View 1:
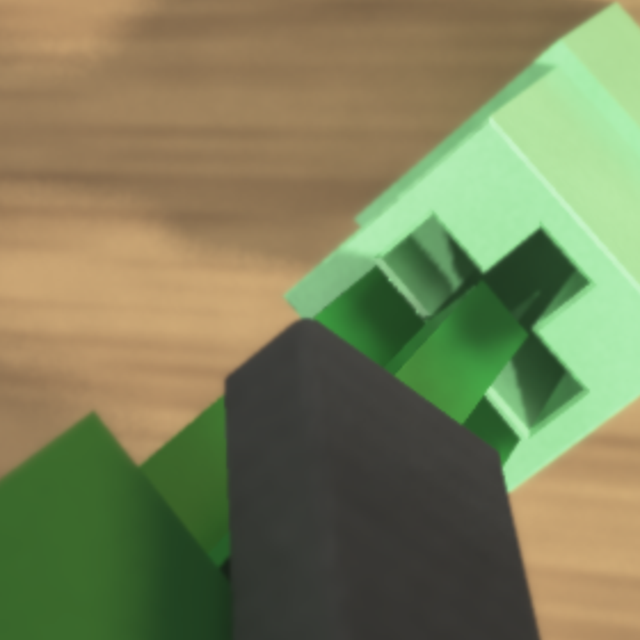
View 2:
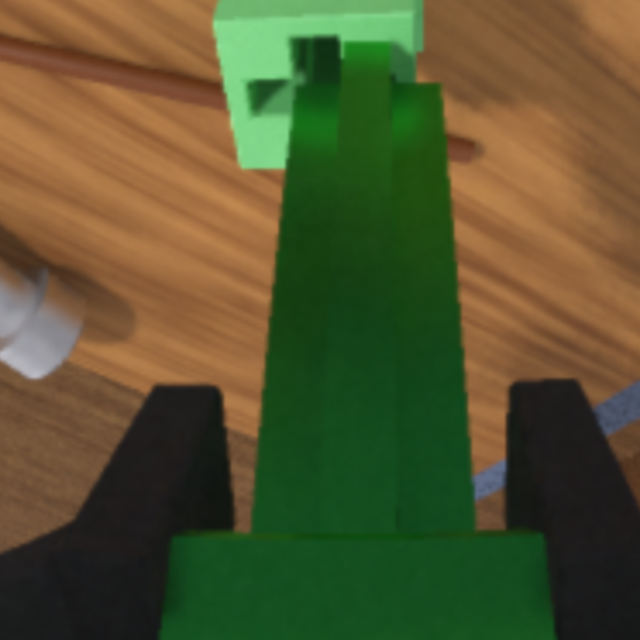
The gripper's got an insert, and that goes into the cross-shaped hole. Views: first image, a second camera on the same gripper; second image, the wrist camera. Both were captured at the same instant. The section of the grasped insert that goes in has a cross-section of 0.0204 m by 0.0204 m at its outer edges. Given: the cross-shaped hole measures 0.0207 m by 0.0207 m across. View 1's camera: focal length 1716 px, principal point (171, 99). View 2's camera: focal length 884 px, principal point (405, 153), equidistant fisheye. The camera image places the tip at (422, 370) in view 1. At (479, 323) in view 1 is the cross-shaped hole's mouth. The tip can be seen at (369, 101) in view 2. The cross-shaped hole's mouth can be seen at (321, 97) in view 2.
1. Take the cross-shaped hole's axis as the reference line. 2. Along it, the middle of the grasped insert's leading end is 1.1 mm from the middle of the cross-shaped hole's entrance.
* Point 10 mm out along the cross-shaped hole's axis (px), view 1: (452, 355)
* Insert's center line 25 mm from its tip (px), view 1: (339, 465)
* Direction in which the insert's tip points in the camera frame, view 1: [0.40, -0.16, 0.90]
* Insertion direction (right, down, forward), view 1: [0.40, -0.16, 0.90]
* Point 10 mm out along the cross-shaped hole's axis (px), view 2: (317, 144)
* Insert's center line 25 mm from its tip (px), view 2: (367, 230)
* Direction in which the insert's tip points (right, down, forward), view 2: [-0.02, -0.67, 0.74]
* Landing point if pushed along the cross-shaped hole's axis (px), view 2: (369, 96)
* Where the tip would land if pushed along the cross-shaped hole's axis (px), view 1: (426, 366)
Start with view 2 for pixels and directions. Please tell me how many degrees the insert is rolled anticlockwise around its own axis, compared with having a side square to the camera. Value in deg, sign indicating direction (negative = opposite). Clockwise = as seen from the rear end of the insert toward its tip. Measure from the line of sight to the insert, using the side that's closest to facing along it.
3
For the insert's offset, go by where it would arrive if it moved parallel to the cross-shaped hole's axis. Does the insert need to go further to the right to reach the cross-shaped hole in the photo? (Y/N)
N
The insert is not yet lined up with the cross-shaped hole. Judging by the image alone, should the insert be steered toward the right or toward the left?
Toward the left
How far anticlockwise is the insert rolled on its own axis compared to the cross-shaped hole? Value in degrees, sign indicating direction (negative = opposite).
-1
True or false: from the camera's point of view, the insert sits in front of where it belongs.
True
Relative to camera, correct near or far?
Far
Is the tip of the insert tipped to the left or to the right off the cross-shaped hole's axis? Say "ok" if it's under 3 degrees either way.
ok
